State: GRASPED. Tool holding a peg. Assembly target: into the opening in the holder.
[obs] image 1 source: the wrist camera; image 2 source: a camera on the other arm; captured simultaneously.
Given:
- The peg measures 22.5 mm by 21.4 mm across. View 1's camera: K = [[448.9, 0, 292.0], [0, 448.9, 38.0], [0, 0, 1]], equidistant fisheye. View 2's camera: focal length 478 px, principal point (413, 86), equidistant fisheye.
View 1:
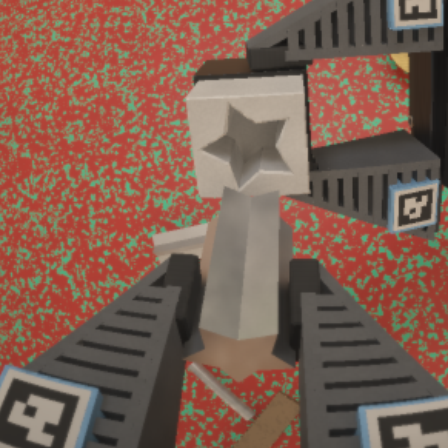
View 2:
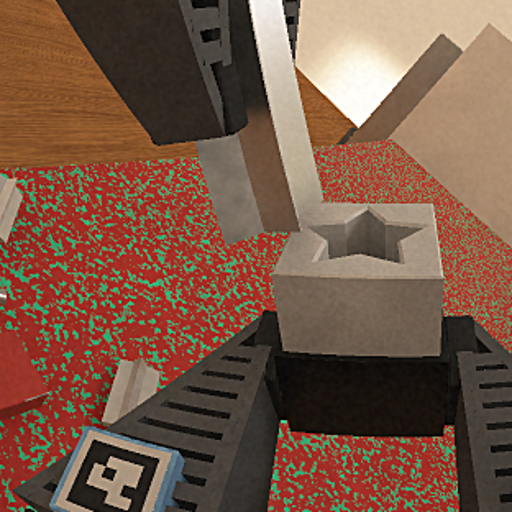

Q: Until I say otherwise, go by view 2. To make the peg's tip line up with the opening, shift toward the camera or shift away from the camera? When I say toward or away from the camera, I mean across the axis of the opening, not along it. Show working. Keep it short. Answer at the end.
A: View 2: leading end at (268, 217), opening at (362, 234)
View 1: leading end at (250, 215), opening at (248, 148)
Let g be the gap along the axis, d the offset away from view 2's camera, and s the offset to the right in view 2
s ≈ -17.9 mm
In view 2 it looks 3.3 mm out along the axis: 0.88 g + 0.47 d + 0.05 s = 3.3
In view 1 it looks 4.1 mm across the axis (right is positive): -0.88 d - 0.47 s = 4.1
Solving: g = 2.1 mm, d = 4.9 mm
Answer: toward
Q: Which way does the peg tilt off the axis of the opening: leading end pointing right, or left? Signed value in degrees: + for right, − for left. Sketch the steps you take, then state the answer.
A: Leading end at (268, 217)
10 mm back along its center line: (254, 169)
If it were straight, that would be at (263, 169)
The difference has a component of 8.9 px left
At about 5.24 px/mm, that's 8.9 / 5.24 = 1.7 mm
Its back end leans asin(1.7 / 10) = 10° that way, so its leading end points right
Answer: +10
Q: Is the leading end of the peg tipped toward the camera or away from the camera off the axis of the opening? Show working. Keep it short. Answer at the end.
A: If it were straight, the peg would be seen about 65° from end-on
It's seen about 68° from end-on
Its back end leans 68 - 65 = 3° away from the camera, so its leading end points toward the camera
Answer: toward
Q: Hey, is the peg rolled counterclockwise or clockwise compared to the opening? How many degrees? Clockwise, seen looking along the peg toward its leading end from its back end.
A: 10° counterclockwise
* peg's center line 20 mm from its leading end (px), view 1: (245, 272)
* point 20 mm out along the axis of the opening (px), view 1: (241, 185)
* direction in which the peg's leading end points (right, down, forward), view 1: [-0.01, -0.33, 0.95]
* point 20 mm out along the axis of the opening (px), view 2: (360, 132)
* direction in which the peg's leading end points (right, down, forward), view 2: [0.17, 0.97, 0.17]
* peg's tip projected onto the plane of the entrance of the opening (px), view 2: (269, 227)
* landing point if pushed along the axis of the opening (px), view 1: (251, 211)
